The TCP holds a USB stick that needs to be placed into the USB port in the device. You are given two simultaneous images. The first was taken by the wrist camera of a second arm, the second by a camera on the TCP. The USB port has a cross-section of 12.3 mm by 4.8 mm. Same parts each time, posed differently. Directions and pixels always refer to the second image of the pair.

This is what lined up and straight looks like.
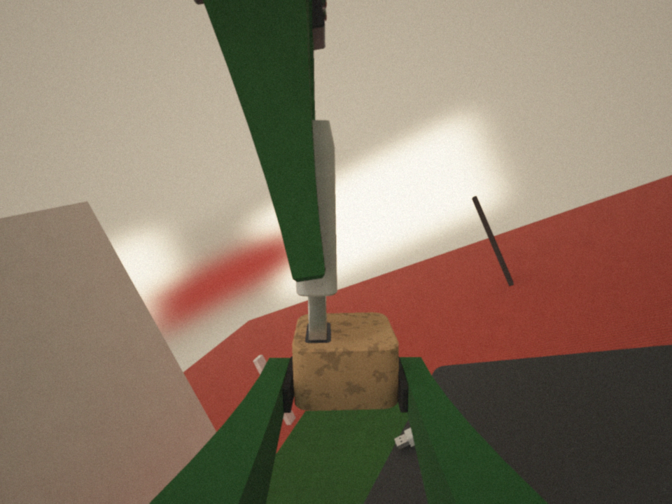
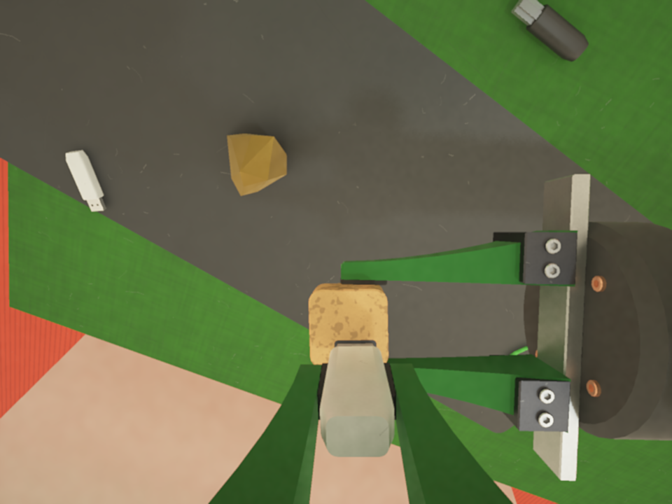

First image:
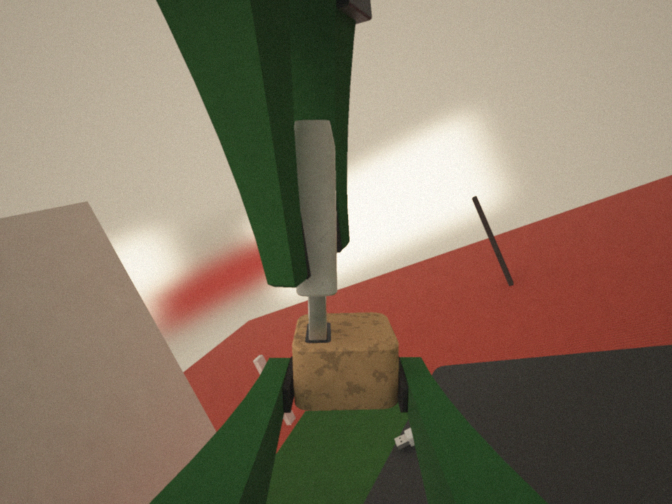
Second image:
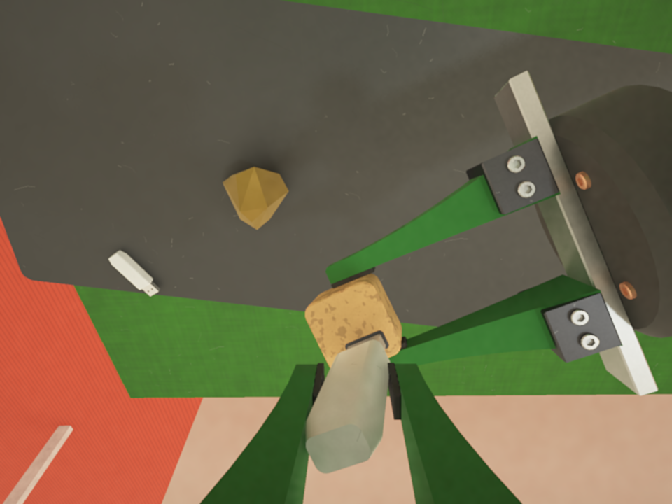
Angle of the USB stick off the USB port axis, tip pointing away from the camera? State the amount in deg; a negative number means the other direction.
0.0
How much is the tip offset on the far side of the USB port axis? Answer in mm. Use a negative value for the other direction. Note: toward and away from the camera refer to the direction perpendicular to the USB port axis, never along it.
0.0
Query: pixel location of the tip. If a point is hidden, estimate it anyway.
(366, 346)
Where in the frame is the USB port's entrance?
(366, 345)
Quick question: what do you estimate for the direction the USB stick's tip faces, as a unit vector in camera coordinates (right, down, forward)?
[0.19, -0.13, 0.97]

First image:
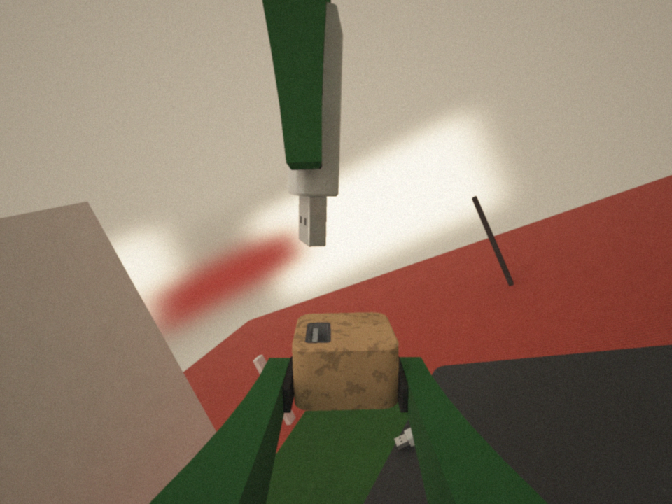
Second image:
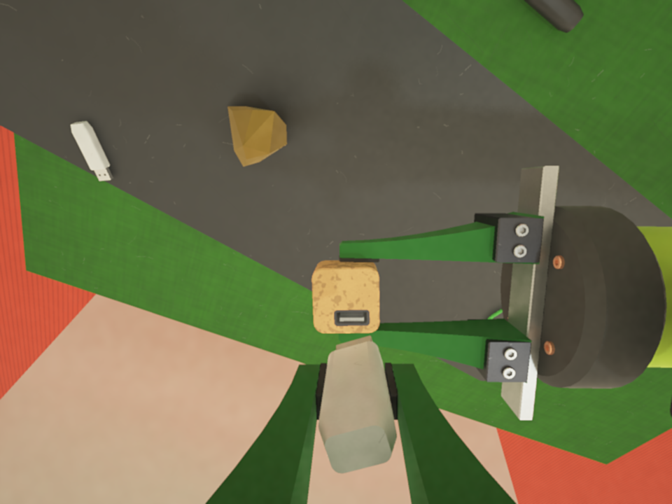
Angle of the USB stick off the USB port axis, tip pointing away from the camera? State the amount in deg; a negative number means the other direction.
+2.6
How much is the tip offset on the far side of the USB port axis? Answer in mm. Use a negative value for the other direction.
+1.1
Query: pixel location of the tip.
(355, 346)
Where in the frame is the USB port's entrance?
(351, 317)
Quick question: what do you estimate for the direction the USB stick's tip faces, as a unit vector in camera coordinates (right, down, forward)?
[0.05, -0.12, 0.99]
